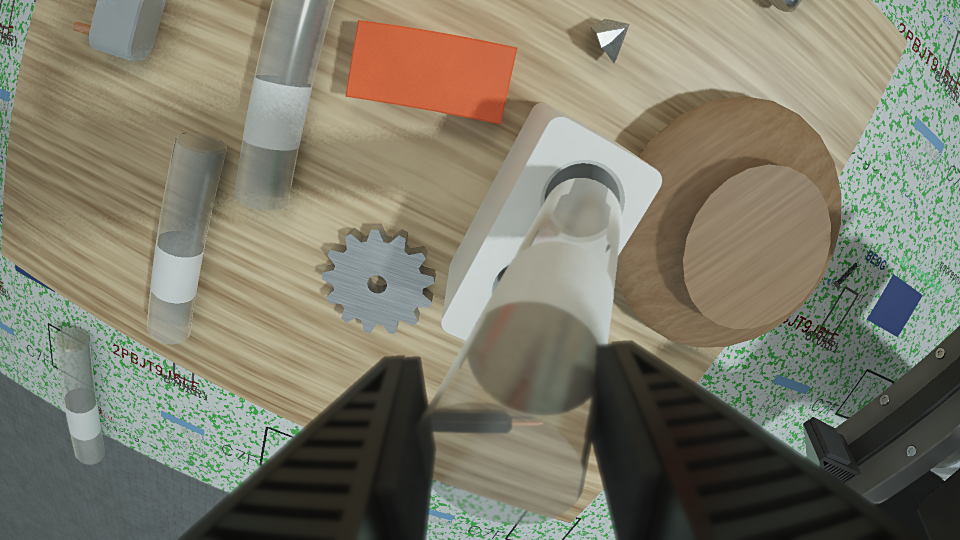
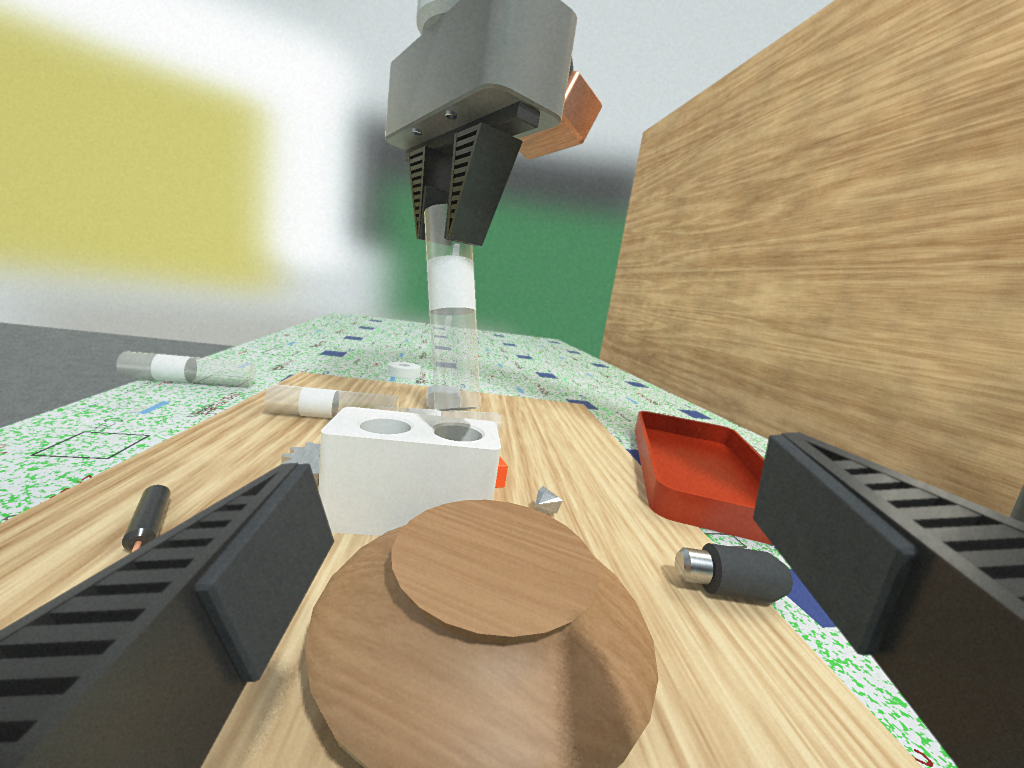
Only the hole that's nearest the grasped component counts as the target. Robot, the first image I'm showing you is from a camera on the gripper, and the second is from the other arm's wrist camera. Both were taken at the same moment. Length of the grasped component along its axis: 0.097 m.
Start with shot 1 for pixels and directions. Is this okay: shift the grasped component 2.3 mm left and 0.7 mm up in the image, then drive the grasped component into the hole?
Not yet. That move goes the wrong way. Swing the grasped component's back end 16° right and 3° up in the image, pivoting on its tip. Shift the grasped component 2.3 mm right and 0.7 mm up in the image. Then push it straight in.
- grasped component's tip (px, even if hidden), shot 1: (582, 215)
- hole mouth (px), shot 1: (583, 202)
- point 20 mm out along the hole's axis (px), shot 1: (596, 222)
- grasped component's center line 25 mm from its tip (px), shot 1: (571, 248)
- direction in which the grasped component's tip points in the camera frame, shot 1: [0.28, -0.42, 0.86]
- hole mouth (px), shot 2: (458, 431)
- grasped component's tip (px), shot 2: (457, 408)
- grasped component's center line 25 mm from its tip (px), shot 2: (455, 358)
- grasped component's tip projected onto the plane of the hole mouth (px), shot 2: (455, 429)
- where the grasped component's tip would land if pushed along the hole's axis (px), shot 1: (575, 204)
